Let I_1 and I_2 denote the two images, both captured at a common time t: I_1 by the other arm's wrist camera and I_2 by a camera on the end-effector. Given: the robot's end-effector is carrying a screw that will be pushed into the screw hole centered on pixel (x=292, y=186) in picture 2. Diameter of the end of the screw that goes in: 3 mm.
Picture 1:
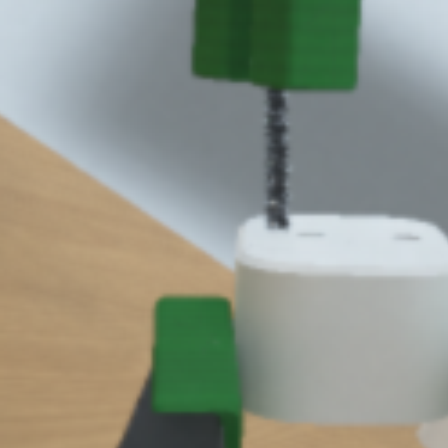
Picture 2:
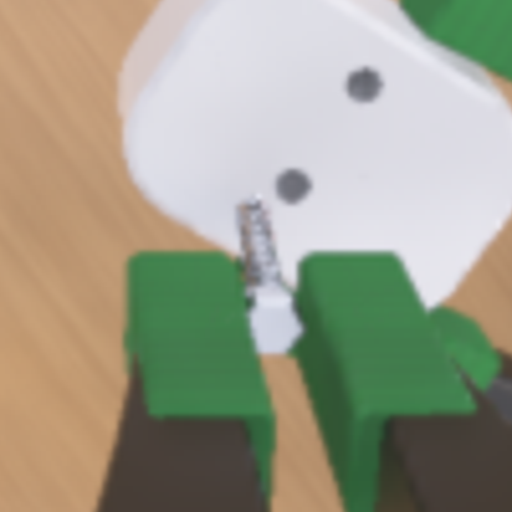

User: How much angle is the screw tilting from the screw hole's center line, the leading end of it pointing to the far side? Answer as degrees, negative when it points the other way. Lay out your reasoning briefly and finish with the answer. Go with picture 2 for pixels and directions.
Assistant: If it were straight, the screw would be seen about 23° from end-on
It's seen about 24° from end-on
Its tail end leans 24 - 23 = 1° to the far side, so its leading end points to the near side
Answer: -1
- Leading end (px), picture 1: (277, 229)
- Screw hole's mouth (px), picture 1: (310, 234)
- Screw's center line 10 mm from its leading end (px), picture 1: (276, 142)
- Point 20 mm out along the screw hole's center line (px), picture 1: (316, 57)
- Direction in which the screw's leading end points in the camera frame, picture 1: [0.01, 0.98, 0.21]
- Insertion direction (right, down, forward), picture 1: [-0.03, 0.98, 0.21]
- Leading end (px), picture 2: (251, 210)
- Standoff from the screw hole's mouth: 0.2 mm
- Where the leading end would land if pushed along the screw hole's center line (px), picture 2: (251, 209)
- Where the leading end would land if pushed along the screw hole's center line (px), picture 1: (277, 231)
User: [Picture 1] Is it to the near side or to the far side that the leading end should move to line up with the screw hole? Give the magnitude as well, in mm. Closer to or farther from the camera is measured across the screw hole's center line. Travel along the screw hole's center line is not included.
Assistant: 1.7 mm to the near side
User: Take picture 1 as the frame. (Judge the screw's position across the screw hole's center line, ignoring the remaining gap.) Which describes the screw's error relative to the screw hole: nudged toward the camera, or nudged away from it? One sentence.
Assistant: It's nudged away from the camera.
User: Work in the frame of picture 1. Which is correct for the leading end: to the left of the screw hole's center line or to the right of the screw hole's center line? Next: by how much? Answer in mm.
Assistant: 3.7 mm left
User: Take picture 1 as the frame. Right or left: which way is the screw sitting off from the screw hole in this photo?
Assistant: left
